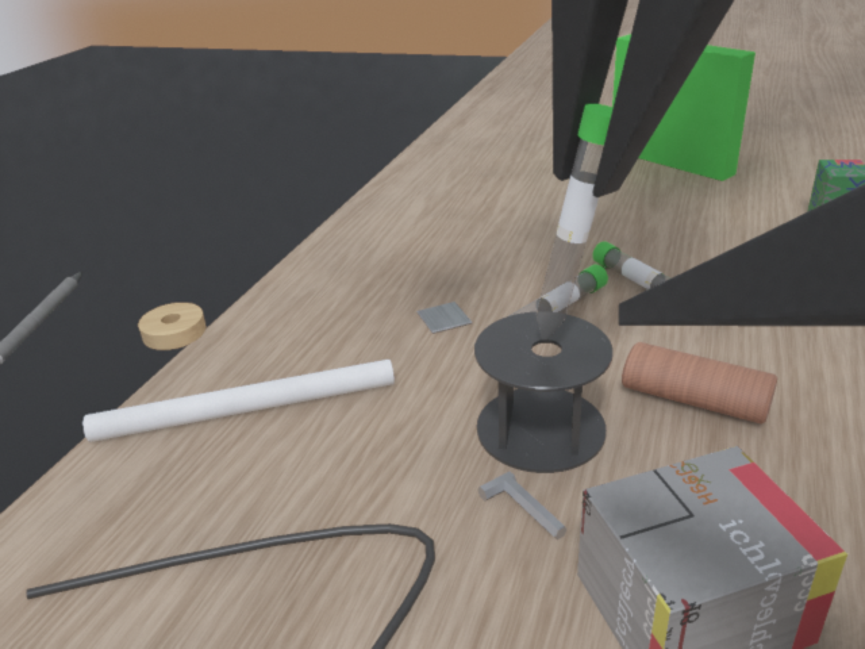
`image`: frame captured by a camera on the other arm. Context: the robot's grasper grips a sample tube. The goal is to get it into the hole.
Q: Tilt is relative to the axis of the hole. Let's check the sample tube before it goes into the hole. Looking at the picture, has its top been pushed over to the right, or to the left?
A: Right
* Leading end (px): [544, 338]
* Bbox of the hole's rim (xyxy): [531, 339, 561, 356]
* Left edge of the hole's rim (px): [531, 347]
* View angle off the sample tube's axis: 58 degrees
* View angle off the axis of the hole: 56 degrees
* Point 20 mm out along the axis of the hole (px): [547, 303]
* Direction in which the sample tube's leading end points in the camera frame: [-0.14, 0.83, 0.54]
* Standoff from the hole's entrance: 5.2 mm
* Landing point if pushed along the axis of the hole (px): [544, 349]
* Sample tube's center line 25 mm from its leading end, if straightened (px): [546, 280]
